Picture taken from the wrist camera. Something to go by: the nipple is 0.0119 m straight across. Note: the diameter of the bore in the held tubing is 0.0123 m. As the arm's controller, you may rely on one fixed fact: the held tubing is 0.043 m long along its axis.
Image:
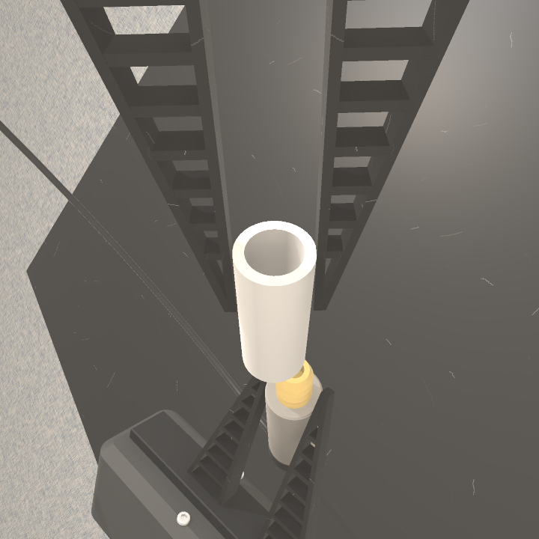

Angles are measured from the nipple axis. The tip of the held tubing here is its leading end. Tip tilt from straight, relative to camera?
2° away from the camera.
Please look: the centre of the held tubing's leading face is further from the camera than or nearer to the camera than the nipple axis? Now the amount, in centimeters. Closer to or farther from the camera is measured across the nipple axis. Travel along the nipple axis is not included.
nearer, 0.43 cm
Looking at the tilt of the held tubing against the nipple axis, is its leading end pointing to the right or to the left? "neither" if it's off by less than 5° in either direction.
neither
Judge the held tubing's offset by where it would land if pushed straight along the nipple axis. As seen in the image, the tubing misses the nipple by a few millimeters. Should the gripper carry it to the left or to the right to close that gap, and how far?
To the right, 5.9 mm
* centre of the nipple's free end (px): [294, 369]
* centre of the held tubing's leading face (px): [273, 353]
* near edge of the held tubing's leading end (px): [273, 383]
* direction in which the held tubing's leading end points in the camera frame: [0.00, 0.62, 0.78]
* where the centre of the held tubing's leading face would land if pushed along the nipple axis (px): [274, 382]
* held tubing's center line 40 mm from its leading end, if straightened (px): [270, 258]
